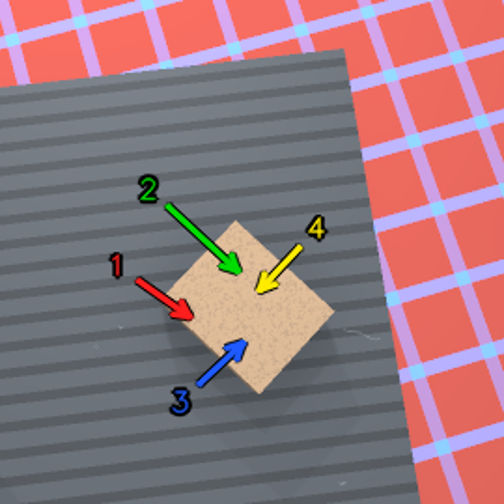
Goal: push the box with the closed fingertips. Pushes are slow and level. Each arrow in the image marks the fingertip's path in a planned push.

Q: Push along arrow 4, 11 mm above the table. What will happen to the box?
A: It slides along with almost no turn.
